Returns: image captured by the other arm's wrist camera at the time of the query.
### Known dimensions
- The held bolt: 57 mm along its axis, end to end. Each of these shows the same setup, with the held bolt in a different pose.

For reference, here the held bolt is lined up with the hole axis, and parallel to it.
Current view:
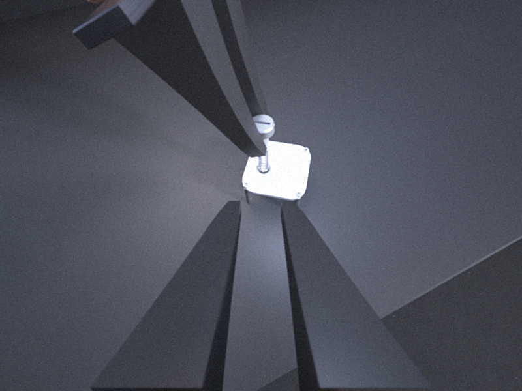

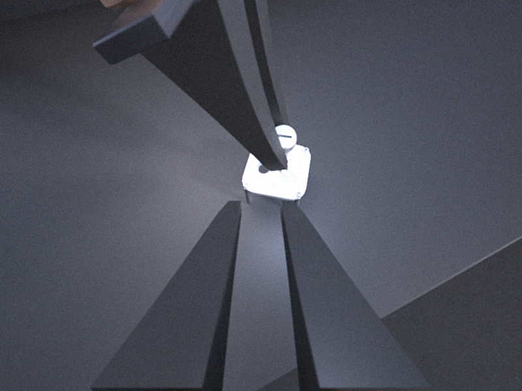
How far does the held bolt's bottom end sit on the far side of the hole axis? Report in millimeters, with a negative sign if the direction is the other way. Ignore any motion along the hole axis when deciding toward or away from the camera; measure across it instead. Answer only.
-4
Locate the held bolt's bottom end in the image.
(283, 168)
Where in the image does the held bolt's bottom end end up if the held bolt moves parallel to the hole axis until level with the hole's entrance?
(282, 171)
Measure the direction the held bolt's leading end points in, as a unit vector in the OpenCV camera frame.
[0.10, 0.28, 0.95]
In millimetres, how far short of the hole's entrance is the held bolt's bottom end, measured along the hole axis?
5 mm

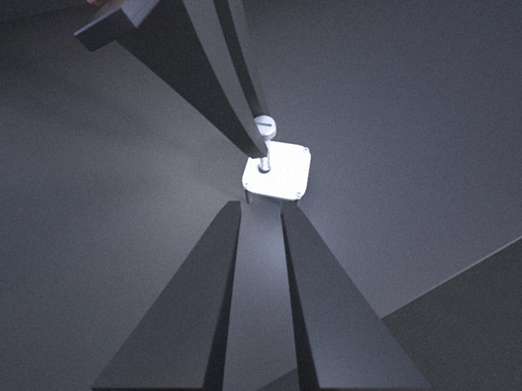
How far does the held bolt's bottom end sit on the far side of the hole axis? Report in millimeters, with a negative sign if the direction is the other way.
2
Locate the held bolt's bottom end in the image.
(265, 166)
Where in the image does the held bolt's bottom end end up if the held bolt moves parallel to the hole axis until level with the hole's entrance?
(265, 166)
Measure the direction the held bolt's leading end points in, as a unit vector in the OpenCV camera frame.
[0.04, 0.43, 0.90]
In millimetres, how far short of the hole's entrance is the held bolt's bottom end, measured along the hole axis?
0 mm

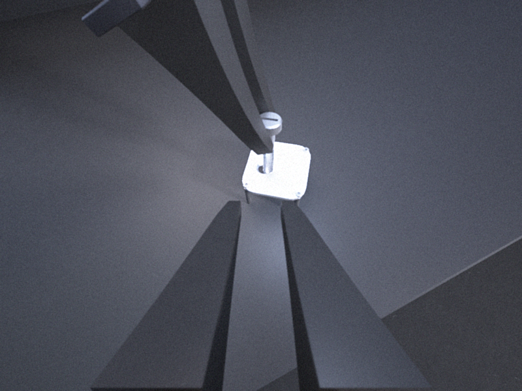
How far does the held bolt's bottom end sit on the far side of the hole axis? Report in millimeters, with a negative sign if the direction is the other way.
-5
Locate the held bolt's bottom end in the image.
(268, 170)
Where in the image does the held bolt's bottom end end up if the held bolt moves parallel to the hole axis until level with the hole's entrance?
(268, 171)
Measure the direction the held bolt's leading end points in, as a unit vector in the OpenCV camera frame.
[0.01, 0.57, 0.82]
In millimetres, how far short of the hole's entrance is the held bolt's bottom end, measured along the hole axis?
2 mm

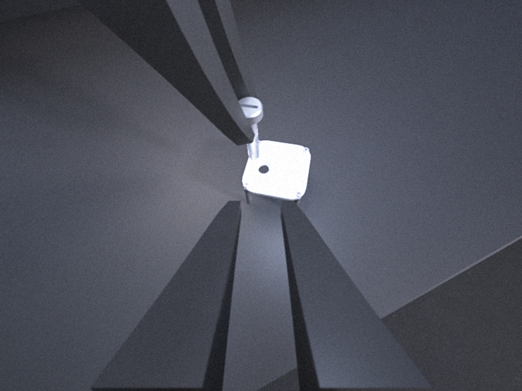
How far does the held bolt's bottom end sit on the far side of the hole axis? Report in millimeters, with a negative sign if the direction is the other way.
1
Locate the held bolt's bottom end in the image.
(254, 156)
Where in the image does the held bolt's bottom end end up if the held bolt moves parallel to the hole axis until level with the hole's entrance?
(255, 167)
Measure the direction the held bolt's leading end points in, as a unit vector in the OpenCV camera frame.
[0.04, 0.43, 0.90]
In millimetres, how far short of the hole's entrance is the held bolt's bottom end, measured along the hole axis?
17 mm

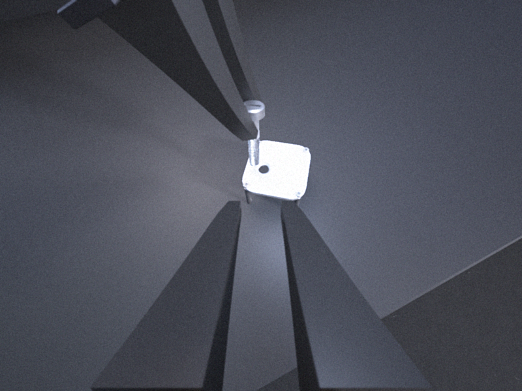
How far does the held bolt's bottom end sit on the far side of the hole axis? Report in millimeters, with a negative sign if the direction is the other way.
1
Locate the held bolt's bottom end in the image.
(254, 163)
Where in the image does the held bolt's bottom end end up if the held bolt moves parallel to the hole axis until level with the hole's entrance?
(255, 167)
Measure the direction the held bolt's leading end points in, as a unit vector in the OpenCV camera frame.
[0.01, 0.67, 0.74]
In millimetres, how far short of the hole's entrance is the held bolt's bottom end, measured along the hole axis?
6 mm

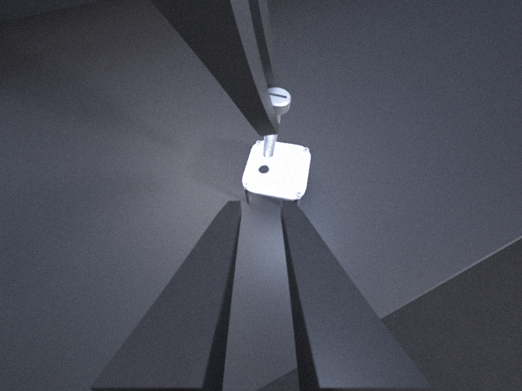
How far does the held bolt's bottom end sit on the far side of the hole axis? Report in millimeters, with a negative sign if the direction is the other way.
-3
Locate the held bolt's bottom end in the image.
(267, 154)
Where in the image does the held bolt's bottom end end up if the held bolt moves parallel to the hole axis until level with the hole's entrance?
(268, 170)
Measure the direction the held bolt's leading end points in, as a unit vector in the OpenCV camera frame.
[-0.08, 0.52, 0.85]
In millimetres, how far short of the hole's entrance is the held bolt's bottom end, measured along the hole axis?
24 mm
